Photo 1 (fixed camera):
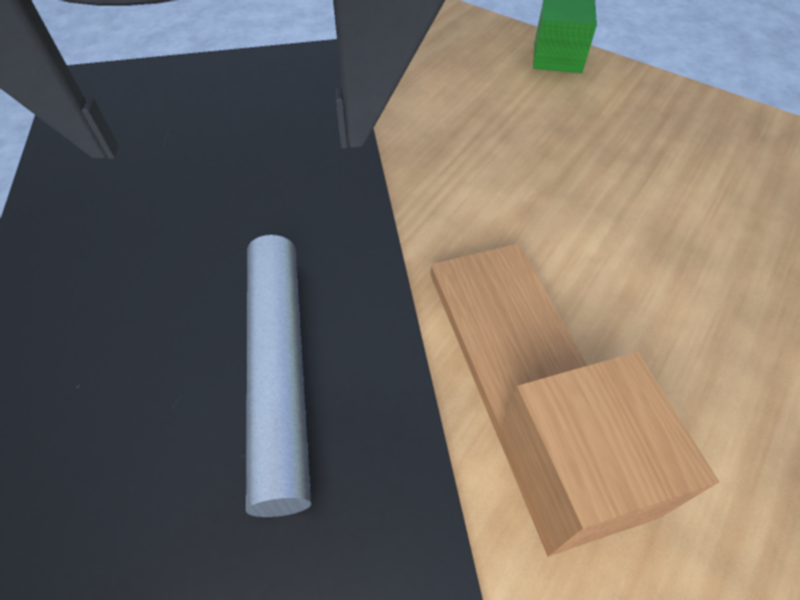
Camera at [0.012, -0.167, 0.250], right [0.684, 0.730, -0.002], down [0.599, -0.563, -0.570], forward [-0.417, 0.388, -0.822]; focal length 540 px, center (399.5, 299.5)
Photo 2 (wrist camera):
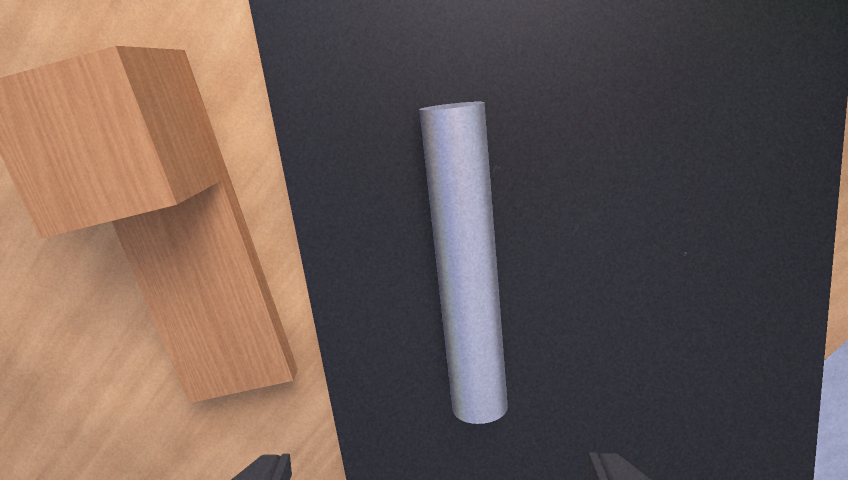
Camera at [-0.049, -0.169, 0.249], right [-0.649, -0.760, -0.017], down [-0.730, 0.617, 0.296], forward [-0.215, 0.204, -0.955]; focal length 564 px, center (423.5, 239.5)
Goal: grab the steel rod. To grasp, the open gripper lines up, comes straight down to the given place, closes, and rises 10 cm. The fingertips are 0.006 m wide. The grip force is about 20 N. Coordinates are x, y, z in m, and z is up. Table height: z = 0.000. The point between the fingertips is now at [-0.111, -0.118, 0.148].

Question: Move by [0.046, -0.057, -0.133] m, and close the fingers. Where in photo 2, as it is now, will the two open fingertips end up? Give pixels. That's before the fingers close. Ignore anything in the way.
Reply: [392, 91] and [549, 88]

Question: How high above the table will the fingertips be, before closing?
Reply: 0.015 m

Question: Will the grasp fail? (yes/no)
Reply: yes

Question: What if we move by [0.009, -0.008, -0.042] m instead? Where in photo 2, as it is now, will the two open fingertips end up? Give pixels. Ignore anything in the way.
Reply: [326, 326] and [553, 324]

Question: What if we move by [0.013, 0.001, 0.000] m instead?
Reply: [246, 427] and [547, 426]

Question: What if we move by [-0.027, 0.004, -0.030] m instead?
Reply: [375, 458] and [604, 458]

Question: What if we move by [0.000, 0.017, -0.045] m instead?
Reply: [286, 392] and [499, 391]

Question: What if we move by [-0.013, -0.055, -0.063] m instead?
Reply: [498, 256] and [706, 253]
